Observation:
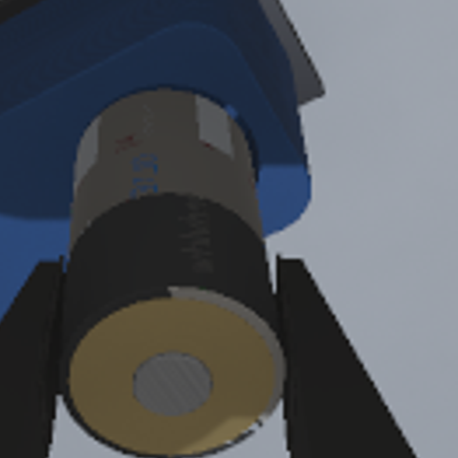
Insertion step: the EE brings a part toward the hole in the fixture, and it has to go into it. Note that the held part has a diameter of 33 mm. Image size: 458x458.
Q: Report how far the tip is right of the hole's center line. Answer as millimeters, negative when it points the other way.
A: -0.9
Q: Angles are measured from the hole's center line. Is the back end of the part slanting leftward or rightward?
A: It slants rightward.
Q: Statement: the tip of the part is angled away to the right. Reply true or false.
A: false
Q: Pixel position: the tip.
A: [163, 168]
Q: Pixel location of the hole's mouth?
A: [168, 167]
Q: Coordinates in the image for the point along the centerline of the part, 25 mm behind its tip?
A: [166, 242]
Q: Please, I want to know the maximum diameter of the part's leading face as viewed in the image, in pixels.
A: 174
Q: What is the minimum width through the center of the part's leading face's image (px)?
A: 151
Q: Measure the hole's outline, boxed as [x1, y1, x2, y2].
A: [77, 84, 259, 242]
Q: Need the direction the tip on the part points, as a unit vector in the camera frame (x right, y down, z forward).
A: [-0.02, -0.59, 0.81]
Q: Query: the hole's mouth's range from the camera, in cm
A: 21.3 cm
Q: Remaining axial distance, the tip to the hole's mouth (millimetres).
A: 2.4 mm
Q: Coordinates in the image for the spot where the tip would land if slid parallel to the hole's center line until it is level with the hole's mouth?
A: [163, 162]
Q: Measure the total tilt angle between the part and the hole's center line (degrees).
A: 2
